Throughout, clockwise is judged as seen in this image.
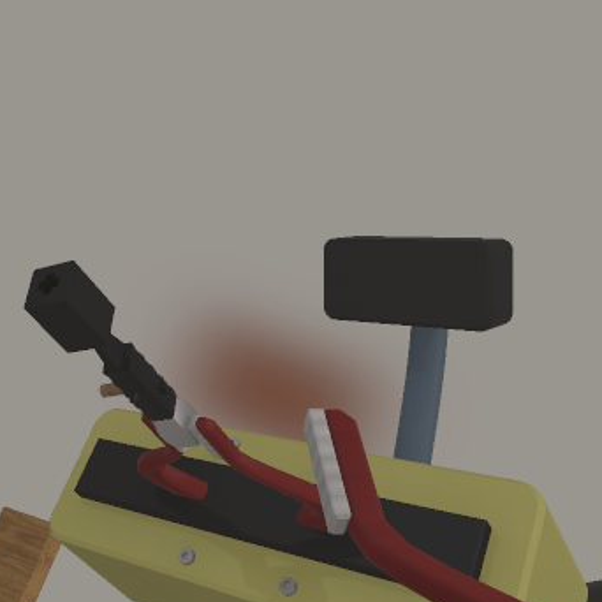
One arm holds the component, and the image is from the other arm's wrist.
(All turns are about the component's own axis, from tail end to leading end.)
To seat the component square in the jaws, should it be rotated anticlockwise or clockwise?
Clockwise
